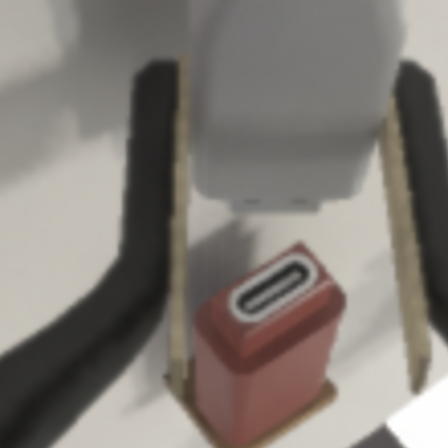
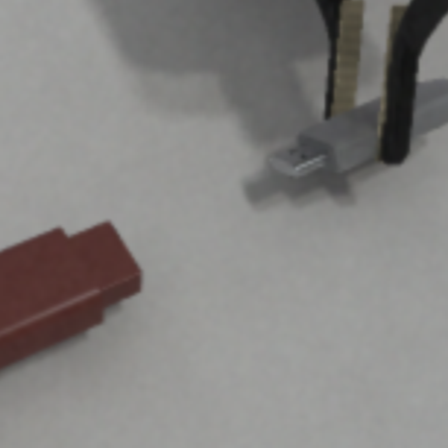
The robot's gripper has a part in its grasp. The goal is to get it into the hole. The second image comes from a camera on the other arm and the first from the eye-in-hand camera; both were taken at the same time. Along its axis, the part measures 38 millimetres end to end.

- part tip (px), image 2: (283, 167)
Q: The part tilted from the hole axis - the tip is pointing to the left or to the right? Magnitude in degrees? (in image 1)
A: left, 1°
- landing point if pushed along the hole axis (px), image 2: (118, 236)
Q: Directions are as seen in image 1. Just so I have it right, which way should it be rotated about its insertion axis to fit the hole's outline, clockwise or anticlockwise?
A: Anticlockwise
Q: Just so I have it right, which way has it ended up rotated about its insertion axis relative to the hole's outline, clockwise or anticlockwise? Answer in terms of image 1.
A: Clockwise
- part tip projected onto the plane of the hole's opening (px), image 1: (260, 313)
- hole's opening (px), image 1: (273, 288)
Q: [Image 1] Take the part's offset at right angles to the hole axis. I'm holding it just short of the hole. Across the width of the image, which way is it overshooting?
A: To the left.
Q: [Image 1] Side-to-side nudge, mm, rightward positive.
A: 1.0 mm
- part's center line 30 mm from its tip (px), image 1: (296, 26)
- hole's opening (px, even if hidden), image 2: (126, 255)
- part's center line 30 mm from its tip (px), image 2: (422, 106)
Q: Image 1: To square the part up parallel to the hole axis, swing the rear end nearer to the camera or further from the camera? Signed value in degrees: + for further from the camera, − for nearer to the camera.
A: 1
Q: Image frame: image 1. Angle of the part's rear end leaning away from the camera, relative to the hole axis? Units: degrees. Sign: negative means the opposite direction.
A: -1
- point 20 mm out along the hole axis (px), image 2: (233, 209)
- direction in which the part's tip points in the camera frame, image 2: [-0.86, 0.38, -0.33]
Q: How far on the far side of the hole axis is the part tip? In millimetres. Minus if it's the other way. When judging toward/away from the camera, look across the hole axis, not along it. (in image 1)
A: -3.0
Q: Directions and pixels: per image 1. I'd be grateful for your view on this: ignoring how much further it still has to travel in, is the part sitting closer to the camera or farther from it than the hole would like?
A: closer
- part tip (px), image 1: (273, 201)
